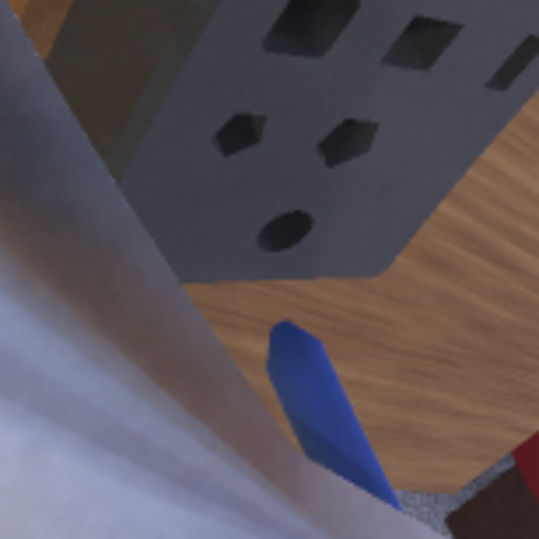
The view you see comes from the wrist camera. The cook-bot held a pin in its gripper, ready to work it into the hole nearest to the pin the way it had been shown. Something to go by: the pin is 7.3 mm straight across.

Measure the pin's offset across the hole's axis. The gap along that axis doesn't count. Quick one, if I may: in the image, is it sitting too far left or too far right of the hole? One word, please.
left
